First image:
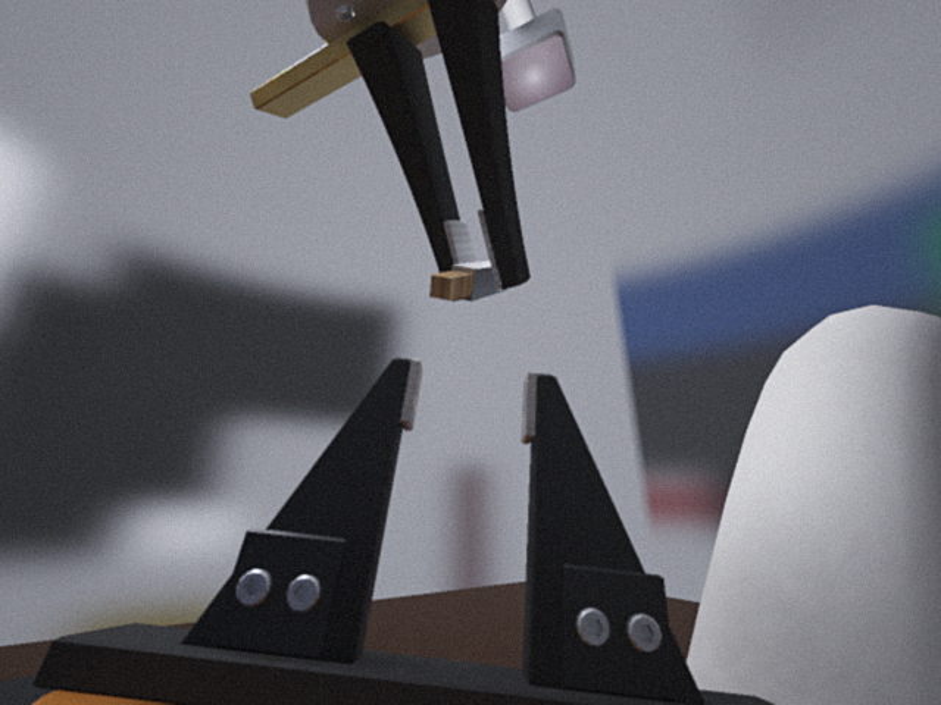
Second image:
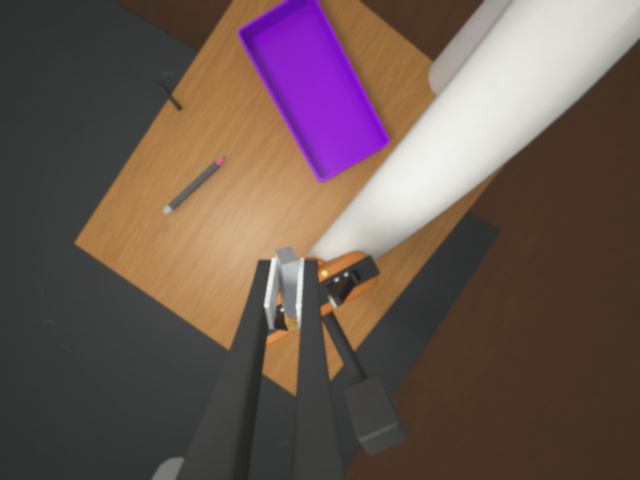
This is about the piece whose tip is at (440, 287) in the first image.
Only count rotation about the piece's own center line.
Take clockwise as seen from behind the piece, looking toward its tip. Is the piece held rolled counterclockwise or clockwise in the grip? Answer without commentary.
counterclockwise
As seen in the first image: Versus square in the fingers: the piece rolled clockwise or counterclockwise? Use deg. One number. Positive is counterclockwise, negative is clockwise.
-23
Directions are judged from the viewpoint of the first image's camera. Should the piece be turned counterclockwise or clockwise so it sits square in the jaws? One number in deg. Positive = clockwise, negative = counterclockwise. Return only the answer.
-23
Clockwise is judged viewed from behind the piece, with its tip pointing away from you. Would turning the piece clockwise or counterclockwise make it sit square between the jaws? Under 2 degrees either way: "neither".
clockwise
